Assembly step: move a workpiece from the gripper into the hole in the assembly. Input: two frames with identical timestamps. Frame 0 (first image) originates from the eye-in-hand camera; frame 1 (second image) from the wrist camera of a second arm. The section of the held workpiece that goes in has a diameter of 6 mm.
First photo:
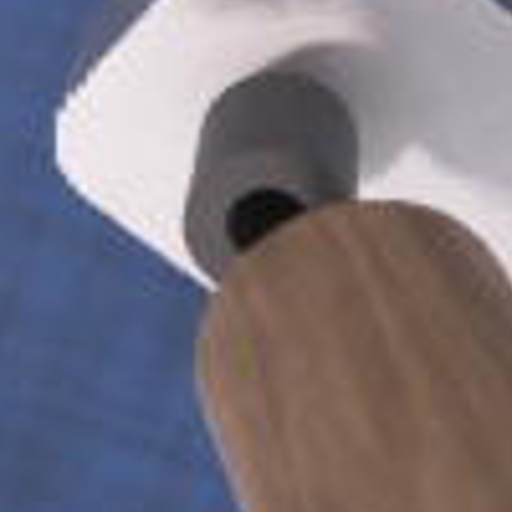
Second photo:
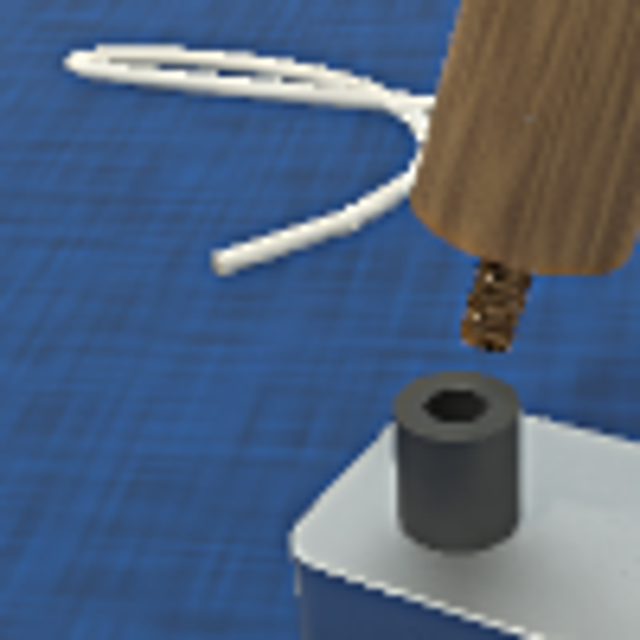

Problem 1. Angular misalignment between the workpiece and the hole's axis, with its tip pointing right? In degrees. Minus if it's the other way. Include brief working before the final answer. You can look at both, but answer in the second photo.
Tip at (485, 339)
30 mm back along its center line: (563, 77)
If it were straight, that would be at (481, 78)
The difference has a component of 82.9 px right
At about 10.31 px/mm, that's 82.9 / 10.31 = 8.0 mm
Its tail end leans asin(8.0 / 30) = 15° that way, so its tip points left
Final answer: -15

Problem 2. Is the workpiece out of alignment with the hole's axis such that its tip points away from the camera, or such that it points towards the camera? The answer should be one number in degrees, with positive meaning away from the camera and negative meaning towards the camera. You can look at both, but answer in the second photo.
-4

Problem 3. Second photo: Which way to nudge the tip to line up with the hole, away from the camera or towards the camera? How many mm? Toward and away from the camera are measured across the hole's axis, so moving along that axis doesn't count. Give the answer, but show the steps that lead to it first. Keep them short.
The second photo: tip at (485, 339), hole at (456, 404)
The first photo: tip at (310, 255), hole at (269, 227)
Let g be the gap along the axis, d the offset away from the second photo's camera, and s the offset to the right in the second photo
s ≈ 3.2 mm
In the second photo it looks 7.0 mm out along the axis: 0.83 g + 0.55 d - 0.01 s = 7.0
In the first photo it looks 1.7 mm out along the axis: 0.47 g - 0.88 d + 0.09 s = 1.7
Solving: g = 7.0 mm, d = 2.2 mm
Final answer: towards, 2.2 mm
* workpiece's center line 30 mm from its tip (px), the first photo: (420, 468)
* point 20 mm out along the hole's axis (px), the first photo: (253, 358)
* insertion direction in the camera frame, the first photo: [-0.04, -0.48, 0.88]
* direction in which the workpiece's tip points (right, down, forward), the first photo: [-0.32, -0.46, 0.83]
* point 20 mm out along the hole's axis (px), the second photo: (452, 242)
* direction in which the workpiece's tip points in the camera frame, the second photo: [-0.17, 0.83, 0.53]
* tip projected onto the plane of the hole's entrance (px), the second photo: (485, 393)
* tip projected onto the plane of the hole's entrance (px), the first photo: (314, 213)

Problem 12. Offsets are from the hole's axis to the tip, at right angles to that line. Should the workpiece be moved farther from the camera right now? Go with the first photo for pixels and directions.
Yes

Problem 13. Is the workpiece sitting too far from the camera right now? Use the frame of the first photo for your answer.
No

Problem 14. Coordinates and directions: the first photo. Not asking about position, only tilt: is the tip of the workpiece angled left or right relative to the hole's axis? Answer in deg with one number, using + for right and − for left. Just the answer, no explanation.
-16

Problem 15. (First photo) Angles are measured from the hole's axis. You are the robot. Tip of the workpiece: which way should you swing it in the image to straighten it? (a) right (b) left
a
